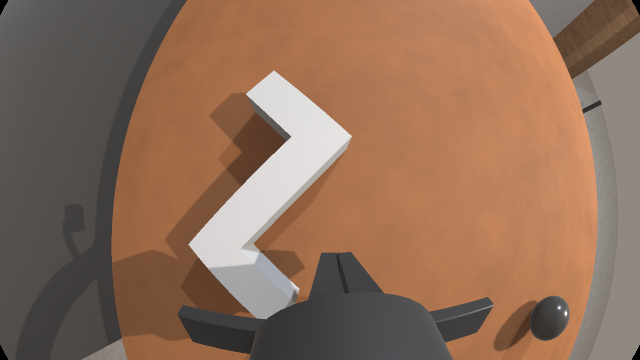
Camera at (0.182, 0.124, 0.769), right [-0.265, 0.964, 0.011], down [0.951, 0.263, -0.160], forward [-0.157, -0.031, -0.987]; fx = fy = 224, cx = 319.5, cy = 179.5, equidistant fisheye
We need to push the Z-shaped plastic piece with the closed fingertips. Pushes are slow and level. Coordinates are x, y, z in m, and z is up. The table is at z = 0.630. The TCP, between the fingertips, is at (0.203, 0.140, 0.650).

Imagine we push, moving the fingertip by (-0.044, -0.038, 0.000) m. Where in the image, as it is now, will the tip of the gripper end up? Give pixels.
(290, 164)

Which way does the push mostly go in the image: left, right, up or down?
up

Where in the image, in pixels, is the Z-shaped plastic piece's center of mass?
(269, 194)

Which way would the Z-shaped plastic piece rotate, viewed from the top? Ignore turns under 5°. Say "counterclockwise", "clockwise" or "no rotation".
counterclockwise
